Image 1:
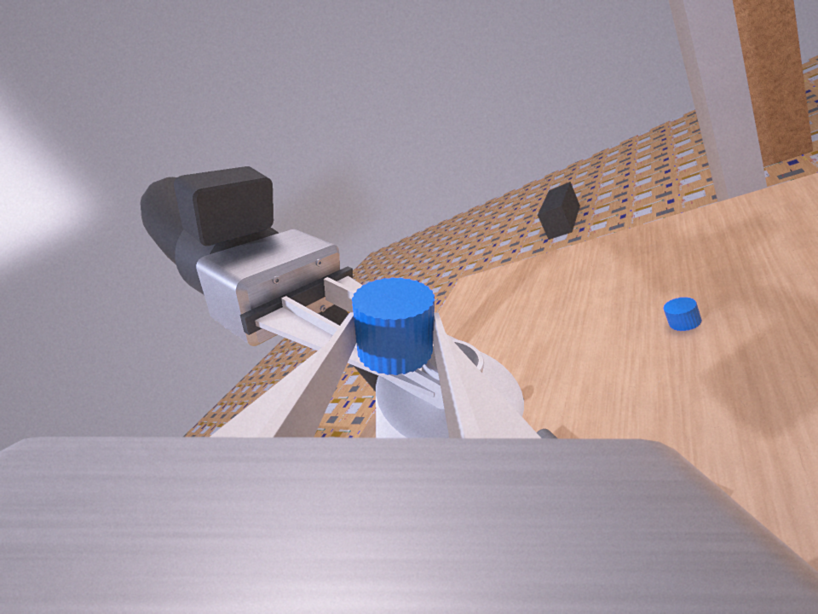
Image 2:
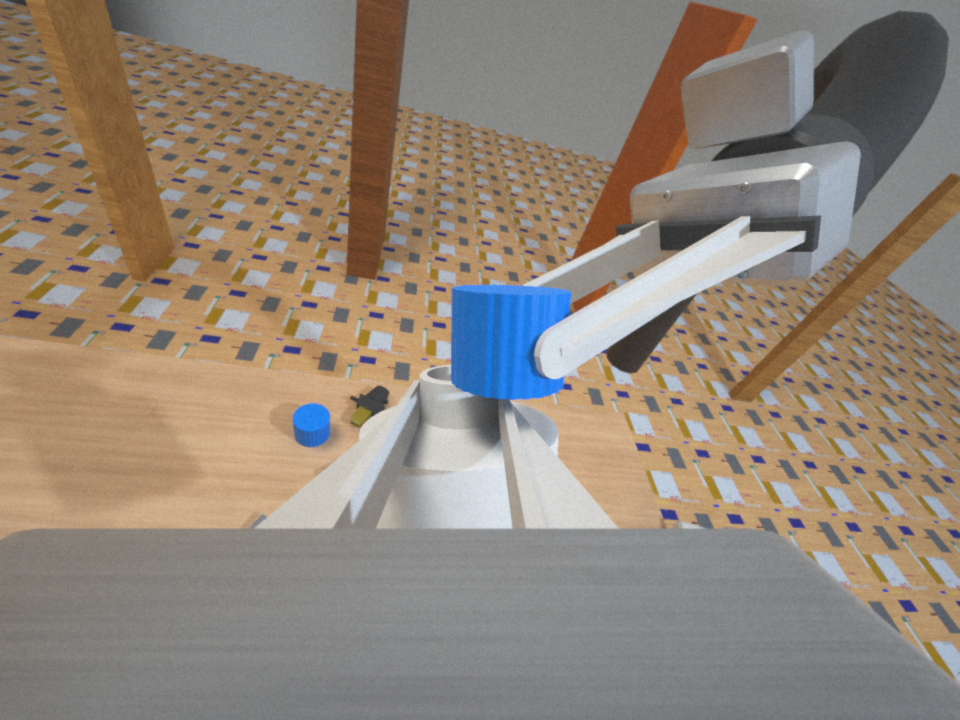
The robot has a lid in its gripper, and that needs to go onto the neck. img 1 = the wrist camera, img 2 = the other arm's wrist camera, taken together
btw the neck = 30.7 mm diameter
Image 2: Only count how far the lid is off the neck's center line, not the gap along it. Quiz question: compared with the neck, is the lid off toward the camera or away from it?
Toward it
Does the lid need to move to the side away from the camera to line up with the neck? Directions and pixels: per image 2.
Yes
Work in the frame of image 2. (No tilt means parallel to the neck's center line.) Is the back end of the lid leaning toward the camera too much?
Yes
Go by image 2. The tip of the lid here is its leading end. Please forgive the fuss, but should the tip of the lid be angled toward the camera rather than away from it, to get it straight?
Yes
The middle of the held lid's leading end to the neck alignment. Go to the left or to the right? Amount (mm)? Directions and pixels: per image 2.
17.0 mm left
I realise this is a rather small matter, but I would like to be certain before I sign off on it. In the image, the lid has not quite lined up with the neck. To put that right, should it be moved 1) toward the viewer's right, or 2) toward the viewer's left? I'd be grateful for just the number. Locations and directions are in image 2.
2
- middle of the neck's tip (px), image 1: (453, 357)
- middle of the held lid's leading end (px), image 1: (395, 349)
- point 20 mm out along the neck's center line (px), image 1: (458, 324)
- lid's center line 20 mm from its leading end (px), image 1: (394, 315)
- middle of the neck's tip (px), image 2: (459, 372)
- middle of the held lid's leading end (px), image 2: (506, 380)
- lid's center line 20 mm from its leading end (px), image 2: (509, 321)
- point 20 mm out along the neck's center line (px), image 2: (459, 321)
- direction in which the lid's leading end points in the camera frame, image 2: [-0.03, 0.97, 0.25]
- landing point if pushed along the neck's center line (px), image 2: (506, 390)
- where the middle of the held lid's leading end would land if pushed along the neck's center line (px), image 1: (395, 354)
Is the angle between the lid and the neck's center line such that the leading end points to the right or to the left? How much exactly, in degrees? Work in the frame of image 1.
3 deg right
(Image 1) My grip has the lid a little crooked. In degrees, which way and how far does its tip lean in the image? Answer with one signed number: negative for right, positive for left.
-3°
